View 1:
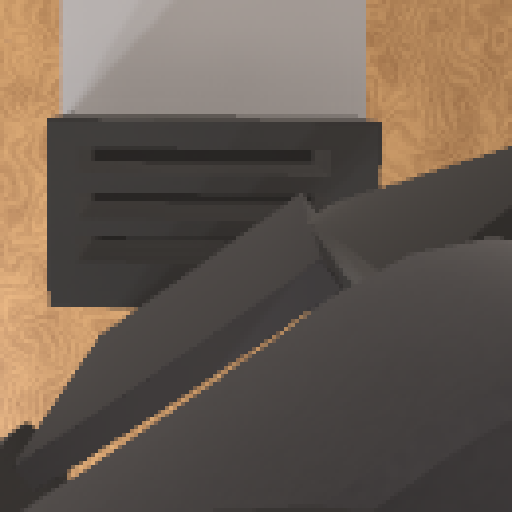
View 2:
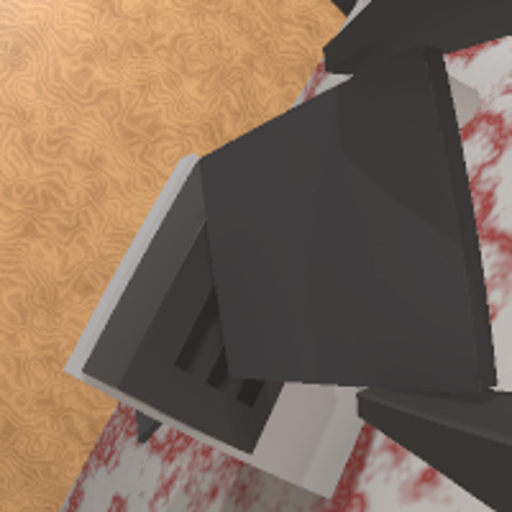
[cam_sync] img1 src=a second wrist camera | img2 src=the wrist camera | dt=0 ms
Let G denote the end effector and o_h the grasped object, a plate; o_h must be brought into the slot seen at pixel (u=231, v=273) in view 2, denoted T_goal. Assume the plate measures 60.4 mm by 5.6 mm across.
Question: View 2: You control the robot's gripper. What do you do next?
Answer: Tilt the plate's tail end 3 degrees toward the bottom of the picture and 2 degrees to the near side, pivoting on its leading end. Twist it 37 degrees clockwise, as seen from its tail end. Move the plate 2.3 mm toward the bottom of the picture and 4.7 mm to the far side. Then guide it straight in.
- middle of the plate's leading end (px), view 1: (205, 274)
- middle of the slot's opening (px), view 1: (202, 251)
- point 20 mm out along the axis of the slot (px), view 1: (202, 267)
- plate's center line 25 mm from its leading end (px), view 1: (197, 298)
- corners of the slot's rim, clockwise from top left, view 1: (76, 236), (328, 239), (327, 264), (76, 261)
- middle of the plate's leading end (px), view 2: (221, 266)
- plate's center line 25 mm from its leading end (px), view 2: (272, 255)
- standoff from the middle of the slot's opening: 3.2 mm
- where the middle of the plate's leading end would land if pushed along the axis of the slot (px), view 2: (216, 266)
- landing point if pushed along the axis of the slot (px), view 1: (205, 272)
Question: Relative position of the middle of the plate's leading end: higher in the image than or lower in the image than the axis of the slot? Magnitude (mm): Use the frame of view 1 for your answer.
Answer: 5.2 mm lower
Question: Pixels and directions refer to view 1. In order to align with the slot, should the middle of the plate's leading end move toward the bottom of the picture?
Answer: no
